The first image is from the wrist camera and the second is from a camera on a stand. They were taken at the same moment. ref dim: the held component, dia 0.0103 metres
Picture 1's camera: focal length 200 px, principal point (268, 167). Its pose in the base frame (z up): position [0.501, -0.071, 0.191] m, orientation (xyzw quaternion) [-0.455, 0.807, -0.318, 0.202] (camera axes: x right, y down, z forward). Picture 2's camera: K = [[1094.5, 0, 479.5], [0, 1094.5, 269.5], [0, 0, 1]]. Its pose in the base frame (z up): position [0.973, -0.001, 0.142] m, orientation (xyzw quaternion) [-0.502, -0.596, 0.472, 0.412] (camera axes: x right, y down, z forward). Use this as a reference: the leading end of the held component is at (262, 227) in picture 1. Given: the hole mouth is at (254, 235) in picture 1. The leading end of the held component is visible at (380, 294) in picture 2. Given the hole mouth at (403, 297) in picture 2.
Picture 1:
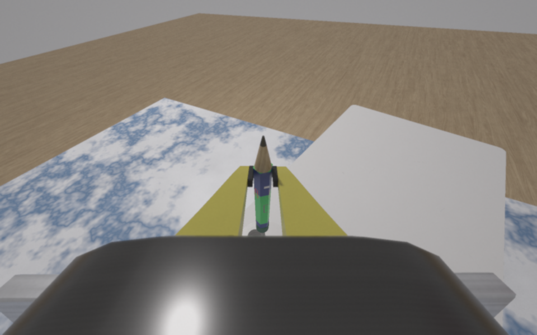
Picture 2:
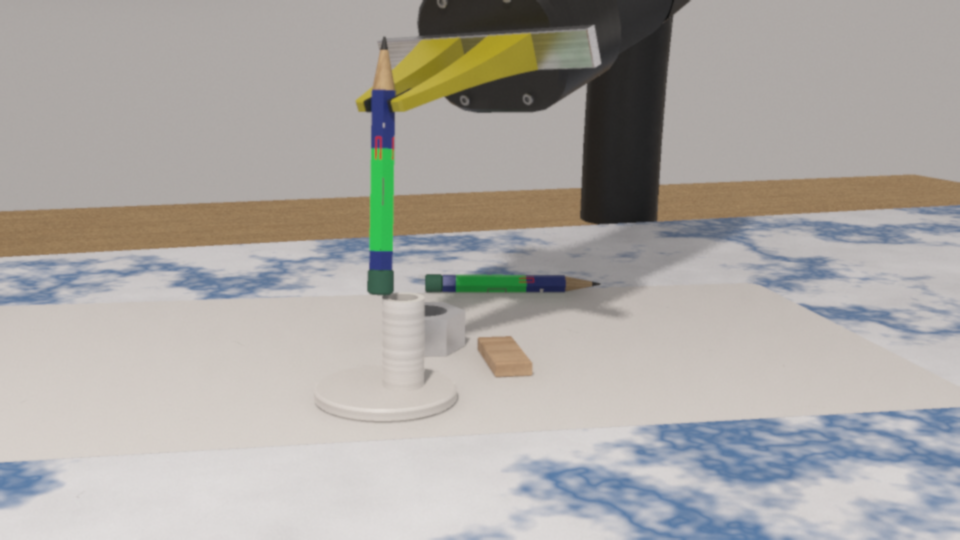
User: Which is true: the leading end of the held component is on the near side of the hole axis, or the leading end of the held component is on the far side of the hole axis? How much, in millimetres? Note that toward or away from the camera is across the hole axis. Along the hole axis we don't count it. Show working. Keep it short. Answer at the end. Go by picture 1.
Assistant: Picture 1: leading end at (262, 227), hole at (254, 235)
Picture 2: leading end at (380, 294), hole at (403, 297)
Let g be the gap along the axis, d the offset away from picture 1's camera, and s the offset to the right in picture 1
s ≈ 7.0 mm
In picture 1 it looks 5.3 mm out along the axis: 0.44 g + 0.9 d - 0.04 s = 5.3
In picture 2 it looks 1.3 mm out along the axis: 0.97 g - 0.2 d + 0.13 s = 1.3
Solving: g = 1.5 mm, d = 5.5 mm
So: far side, 5.5 mm
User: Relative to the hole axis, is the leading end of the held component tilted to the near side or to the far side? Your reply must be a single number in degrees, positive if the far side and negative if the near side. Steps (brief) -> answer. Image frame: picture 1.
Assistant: Leading end at (262, 227)
50 mm back along its center line: (262, 194)
If it were straight, that would be at (257, 188)
The difference has a component of 6.6 px to the near side
At about 1.29 px/mm, that's 6.6 / 1.29 = 5.1 mm
Its upper end leans asin(5.1 / 50) = 6° that way, so its leading end points to the far side
So: +6
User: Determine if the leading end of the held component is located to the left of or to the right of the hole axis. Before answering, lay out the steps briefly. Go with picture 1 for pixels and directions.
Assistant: Leading end at (262, 227), hole at (254, 235)
Gap along the axis ≈ 1.5 mm
Pushed straight in, it lands at (262, 228)
Its miss has a component of 8.8 px right
Scale that way ≈ 1.26 px/mm
Offset = 8.8 / 1.26 = 7.0 mm
So: right
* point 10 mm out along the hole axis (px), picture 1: (253, 229)
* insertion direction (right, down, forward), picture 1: [0.04, 0.70, 0.72]
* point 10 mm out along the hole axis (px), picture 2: (403, 272)
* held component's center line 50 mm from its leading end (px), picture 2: (382, 163)
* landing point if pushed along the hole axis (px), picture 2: (380, 297)
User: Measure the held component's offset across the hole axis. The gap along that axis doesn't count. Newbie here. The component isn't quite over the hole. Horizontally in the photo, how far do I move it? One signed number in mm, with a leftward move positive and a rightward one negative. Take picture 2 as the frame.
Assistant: -8.8 mm
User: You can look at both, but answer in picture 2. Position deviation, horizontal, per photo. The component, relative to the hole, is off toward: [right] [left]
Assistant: Left
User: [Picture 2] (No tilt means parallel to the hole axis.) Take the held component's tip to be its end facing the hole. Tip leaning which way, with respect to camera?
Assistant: Toward the camera.
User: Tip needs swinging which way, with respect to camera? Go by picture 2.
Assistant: Away from the camera.
